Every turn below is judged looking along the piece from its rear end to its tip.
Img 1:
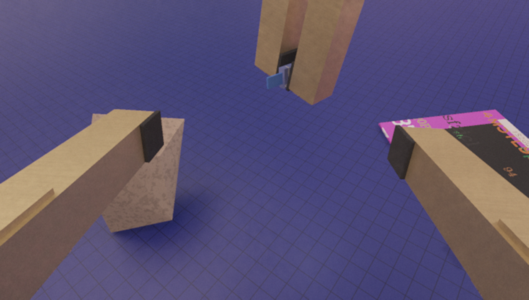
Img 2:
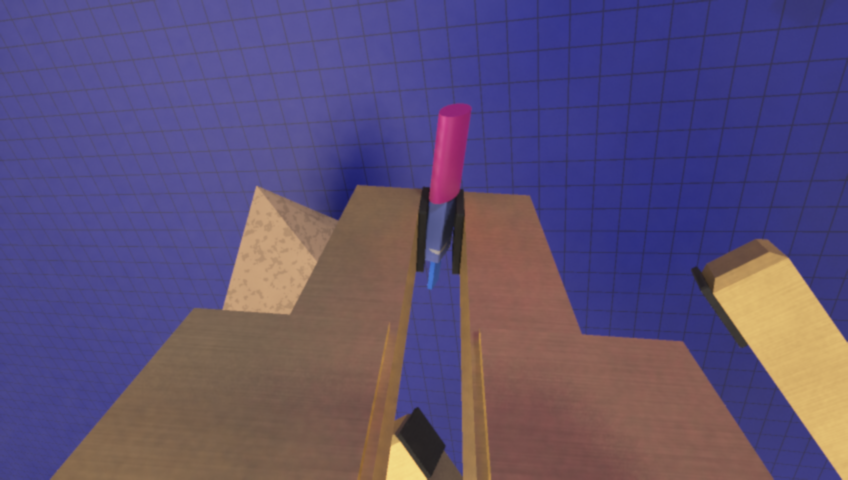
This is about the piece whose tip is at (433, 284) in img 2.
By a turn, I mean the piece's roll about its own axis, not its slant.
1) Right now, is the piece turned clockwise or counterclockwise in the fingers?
Clockwise
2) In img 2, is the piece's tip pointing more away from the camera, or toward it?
Away
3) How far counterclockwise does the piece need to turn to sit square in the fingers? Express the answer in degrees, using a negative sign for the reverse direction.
16
